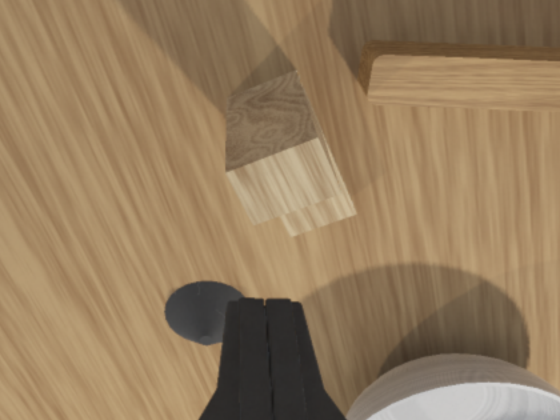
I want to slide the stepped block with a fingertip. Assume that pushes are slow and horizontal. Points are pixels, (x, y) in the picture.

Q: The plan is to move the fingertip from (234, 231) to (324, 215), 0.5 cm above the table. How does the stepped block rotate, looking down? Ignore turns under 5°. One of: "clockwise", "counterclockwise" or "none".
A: counterclockwise
